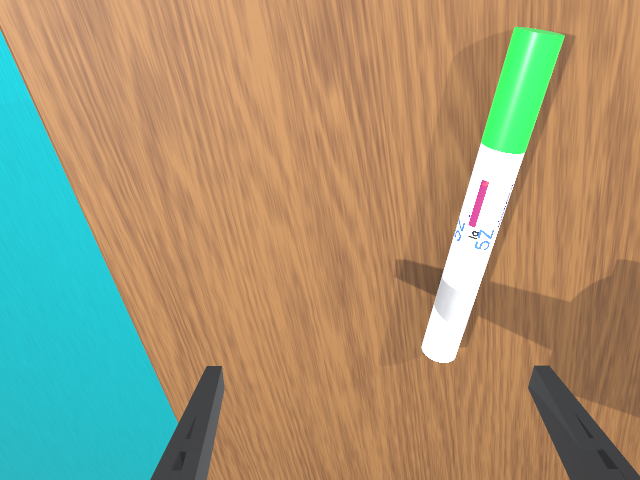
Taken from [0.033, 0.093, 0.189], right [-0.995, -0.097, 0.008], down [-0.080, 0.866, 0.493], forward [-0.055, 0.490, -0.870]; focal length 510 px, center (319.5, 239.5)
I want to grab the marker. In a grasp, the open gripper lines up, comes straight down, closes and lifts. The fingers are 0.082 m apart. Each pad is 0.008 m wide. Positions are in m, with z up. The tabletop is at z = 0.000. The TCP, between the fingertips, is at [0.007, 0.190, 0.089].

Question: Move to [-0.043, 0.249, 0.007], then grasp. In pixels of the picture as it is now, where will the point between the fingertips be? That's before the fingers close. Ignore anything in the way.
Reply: [445, 350]

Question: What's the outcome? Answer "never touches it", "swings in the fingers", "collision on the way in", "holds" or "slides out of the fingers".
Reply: holds
